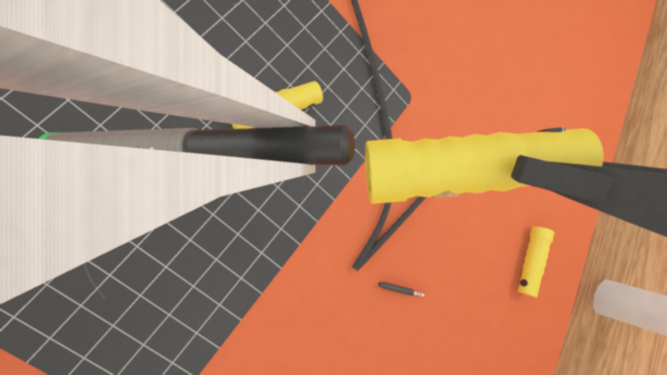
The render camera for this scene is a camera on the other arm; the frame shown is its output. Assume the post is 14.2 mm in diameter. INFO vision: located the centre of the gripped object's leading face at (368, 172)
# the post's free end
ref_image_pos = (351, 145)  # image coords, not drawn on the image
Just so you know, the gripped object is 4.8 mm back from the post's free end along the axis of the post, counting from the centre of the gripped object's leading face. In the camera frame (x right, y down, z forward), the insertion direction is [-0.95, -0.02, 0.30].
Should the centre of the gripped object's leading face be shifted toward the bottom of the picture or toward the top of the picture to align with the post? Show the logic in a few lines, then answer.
Leading end at (368, 172), post at (351, 145)
Gap along the axis ≈ 4.8 mm
Pushed straight on, it lands at (355, 172)
Its miss has a component of 27.3 px toward the bottom of the picture
Scale that way ≈ 2.78 px/mm
Offset = 27.3 / 2.78 = 9.8 mm
=> up

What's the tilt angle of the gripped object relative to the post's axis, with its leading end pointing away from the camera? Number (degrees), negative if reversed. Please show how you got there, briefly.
If it were straight, the gripped object would be seen about 78° from end-on
It's seen about 94° from end-on
Its back end leans 94 - 78 = 16° further from the camera, so its leading end points nearer to the camera
=> -16

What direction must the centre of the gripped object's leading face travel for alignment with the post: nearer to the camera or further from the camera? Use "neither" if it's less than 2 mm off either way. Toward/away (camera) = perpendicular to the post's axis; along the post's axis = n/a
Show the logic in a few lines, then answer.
Leading end at (368, 172), post at (351, 145)
Gap along the axis ≈ 4.8 mm
Pushed straight on, it lands at (355, 172)
Its miss has a component of 3.8 px further from the camera
Scale that way ≈ 0.68 px/mm
Offset = 3.8 / 0.68 = 5.6 mm
=> nearer
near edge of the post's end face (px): (347, 144)
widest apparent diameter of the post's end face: 29 px
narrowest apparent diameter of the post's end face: 7 px
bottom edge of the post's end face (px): (351, 159)
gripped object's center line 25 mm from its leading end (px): (437, 167)
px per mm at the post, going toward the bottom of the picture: 2.9
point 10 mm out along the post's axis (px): (379, 144)
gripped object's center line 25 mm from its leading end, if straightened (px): (440, 173)
